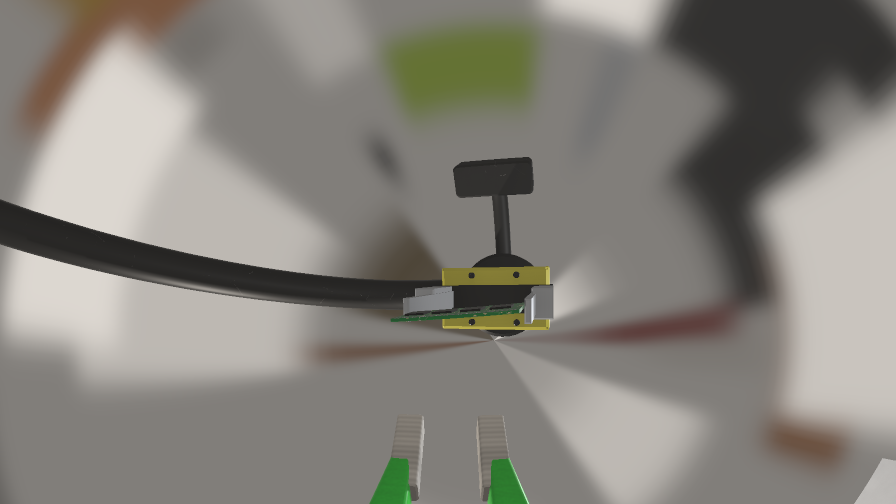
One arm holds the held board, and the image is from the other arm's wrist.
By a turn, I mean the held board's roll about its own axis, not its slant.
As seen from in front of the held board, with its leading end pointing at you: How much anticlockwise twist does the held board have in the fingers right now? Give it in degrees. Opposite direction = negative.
+5
